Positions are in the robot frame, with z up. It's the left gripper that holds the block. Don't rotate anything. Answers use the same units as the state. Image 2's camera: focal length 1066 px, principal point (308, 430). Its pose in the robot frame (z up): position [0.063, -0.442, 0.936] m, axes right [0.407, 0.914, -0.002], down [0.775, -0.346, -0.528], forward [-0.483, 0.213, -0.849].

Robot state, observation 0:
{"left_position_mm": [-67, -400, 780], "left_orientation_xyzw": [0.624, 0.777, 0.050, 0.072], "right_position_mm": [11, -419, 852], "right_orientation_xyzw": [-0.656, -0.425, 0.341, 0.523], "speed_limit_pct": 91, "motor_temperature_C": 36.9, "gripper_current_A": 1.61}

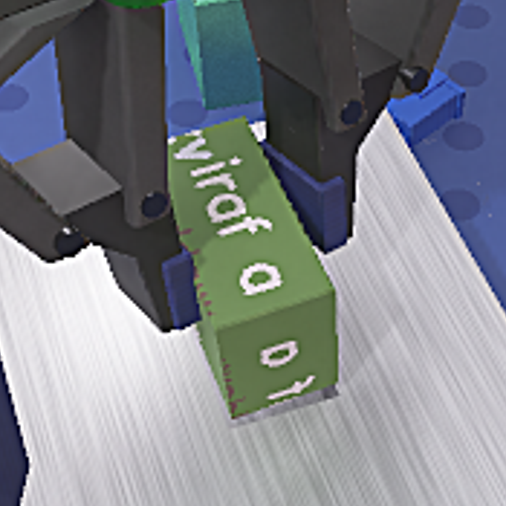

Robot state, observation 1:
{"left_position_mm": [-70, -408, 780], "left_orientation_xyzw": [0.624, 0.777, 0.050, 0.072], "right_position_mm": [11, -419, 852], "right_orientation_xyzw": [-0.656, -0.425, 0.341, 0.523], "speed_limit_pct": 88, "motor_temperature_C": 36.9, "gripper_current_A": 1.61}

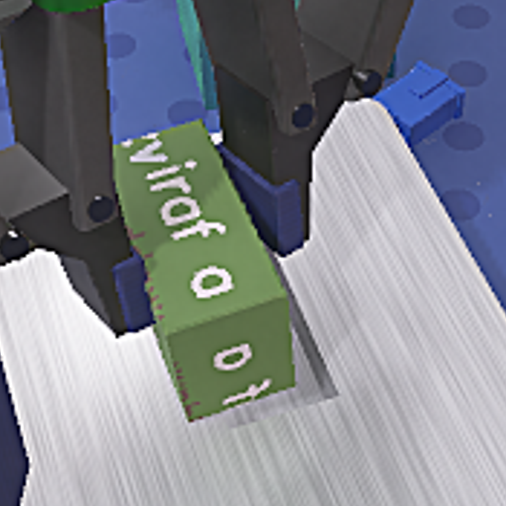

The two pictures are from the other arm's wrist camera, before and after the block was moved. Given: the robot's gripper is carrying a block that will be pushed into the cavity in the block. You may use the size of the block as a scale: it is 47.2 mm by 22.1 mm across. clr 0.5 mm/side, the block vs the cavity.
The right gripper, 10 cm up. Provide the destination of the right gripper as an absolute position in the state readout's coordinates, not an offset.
[11, -419, 952]
